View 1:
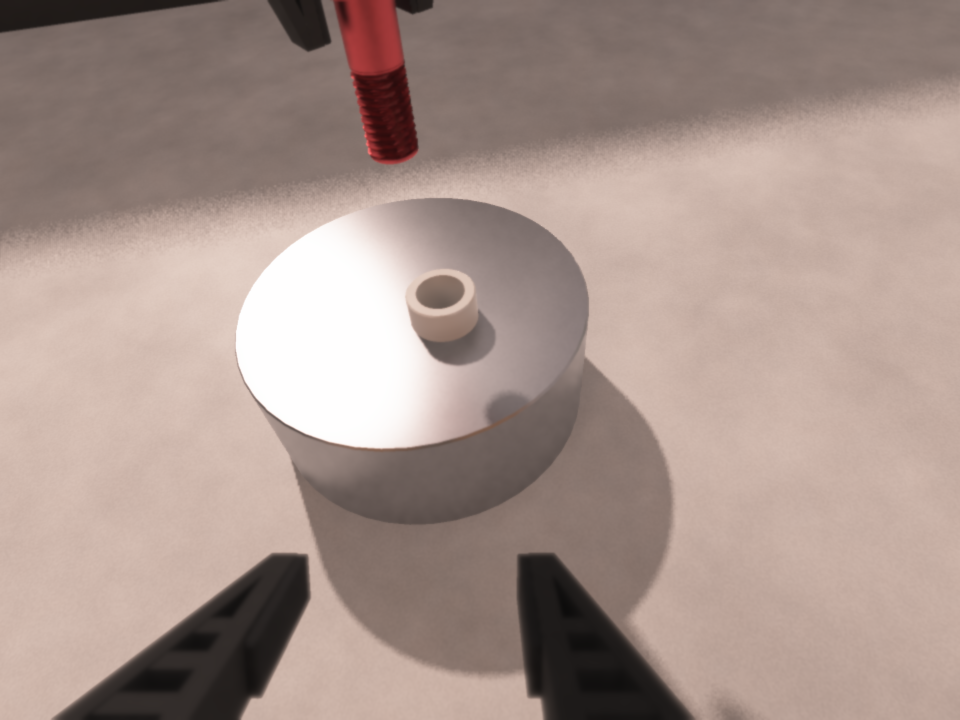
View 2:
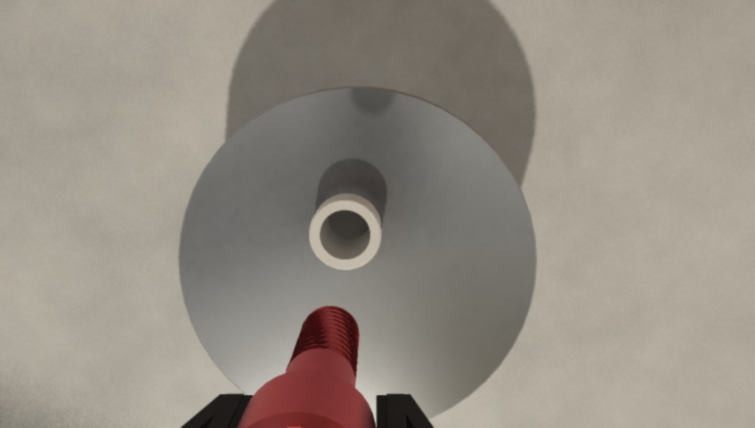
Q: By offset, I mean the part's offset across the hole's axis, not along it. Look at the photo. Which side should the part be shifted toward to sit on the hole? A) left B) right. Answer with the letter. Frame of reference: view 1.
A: B
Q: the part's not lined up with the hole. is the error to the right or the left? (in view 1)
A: to the left
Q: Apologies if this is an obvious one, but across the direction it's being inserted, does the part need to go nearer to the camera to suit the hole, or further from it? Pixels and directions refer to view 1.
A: nearer
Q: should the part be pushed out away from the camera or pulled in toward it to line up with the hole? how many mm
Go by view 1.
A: pulled in toward the camera, 11.1 mm
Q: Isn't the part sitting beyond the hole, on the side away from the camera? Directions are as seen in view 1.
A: Yes
